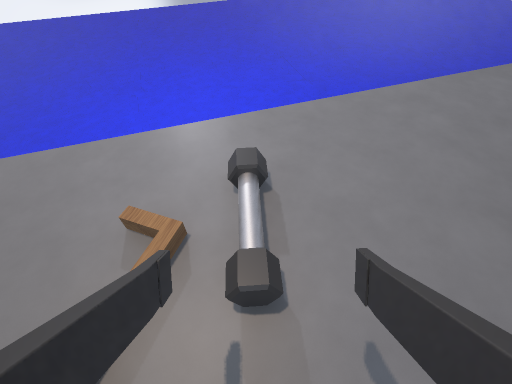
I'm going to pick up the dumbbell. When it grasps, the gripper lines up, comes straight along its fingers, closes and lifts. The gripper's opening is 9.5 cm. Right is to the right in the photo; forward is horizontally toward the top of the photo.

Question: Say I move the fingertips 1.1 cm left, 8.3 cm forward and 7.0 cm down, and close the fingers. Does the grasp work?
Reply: No

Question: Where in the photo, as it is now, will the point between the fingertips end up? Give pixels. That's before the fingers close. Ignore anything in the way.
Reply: (249, 219)
